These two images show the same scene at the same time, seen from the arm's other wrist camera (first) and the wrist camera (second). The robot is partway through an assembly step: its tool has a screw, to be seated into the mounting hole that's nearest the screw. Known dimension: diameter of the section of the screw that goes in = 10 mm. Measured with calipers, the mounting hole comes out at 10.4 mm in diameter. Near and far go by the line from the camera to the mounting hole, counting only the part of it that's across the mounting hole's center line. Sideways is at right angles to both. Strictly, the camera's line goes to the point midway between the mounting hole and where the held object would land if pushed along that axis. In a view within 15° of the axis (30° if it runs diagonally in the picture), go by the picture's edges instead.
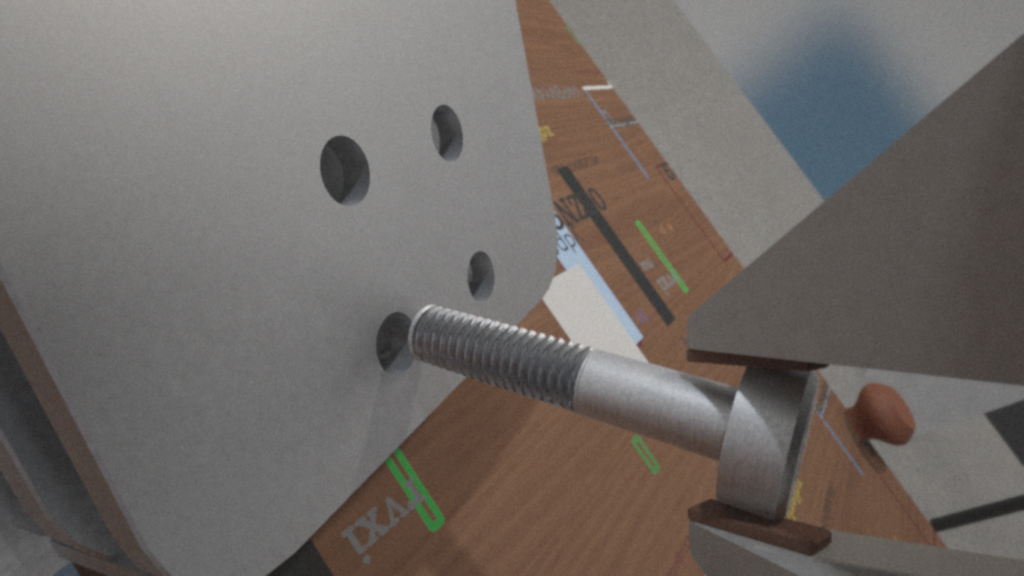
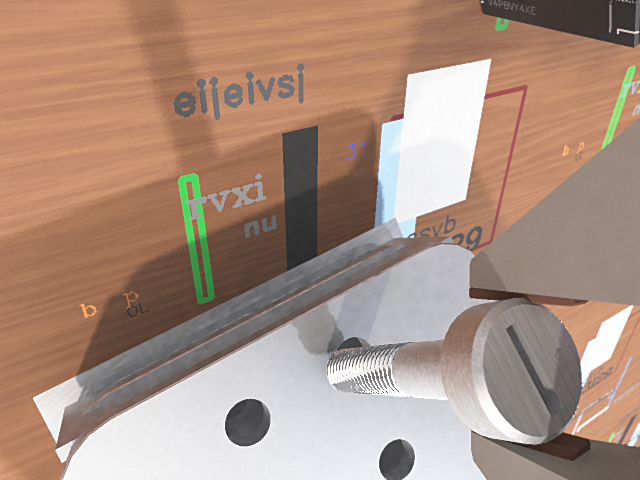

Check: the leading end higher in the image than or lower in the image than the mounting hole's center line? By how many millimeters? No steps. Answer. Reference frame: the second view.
Lower, 3.4 mm

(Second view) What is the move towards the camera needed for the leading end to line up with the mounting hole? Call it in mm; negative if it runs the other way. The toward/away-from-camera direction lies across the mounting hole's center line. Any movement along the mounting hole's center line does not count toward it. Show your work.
The second view: leading end at (344, 370), mounting hole at (354, 358)
The first view: leading end at (425, 332), mounting hole at (397, 343)
Let g be the gap along the axis, d the offset away from the second view's camera, and s the offset downward in the second view
s ≈ 3.4 mm
In the second view it looks -1.1 mm out along the axis: 0.49 g + 0.87 d - 0.02 s = -1.1
In the first view it looks 4.6 mm out along the axis: 0.78 g - 0.58 d + 0.24 s = 4.6
Solving: g = 2.8 mm, d = -2.8 mm
Answer: -2.8
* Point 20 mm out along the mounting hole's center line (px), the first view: (503, 347)
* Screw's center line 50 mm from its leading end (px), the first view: (732, 425)
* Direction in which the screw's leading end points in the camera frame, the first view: [-0.85, -0.20, 0.49]
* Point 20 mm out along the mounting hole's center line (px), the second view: (398, 378)
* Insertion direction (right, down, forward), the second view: [-0.39, 0.02, 0.92]
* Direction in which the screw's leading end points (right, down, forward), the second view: [-0.39, 0.23, 0.89]
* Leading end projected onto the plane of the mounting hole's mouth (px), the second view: (339, 367)
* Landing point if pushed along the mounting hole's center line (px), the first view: (412, 331)
